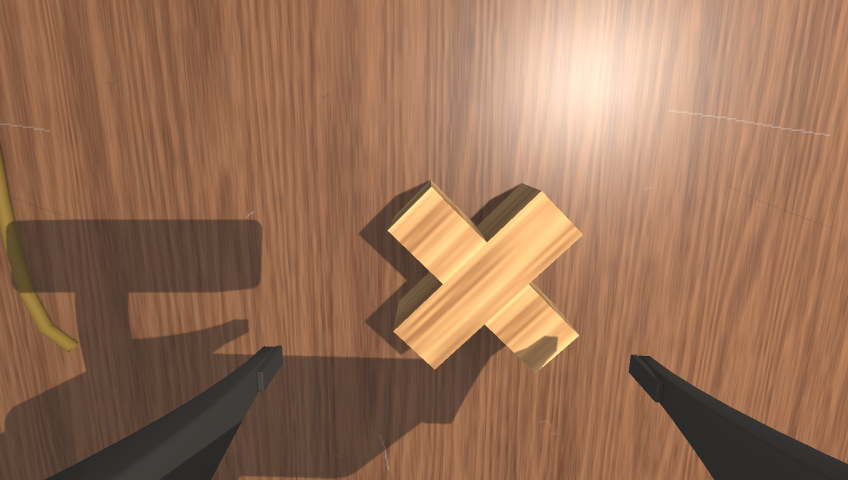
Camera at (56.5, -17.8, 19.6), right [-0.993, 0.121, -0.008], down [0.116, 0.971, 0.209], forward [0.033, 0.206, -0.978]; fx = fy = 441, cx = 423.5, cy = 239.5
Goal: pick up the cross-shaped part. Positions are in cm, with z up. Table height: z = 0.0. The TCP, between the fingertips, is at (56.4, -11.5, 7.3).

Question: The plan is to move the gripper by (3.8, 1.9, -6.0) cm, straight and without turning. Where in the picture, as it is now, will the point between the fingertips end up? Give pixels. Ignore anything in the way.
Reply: (367, 343)

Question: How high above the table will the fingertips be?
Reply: 1.4 cm

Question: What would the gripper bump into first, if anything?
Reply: The cross-shaped part

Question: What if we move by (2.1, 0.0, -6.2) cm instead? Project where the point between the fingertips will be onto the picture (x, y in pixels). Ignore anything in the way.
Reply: (399, 297)

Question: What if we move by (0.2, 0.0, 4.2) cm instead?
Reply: (458, 454)

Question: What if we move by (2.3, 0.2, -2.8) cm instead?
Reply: (388, 334)

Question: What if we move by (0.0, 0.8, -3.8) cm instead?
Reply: (451, 331)
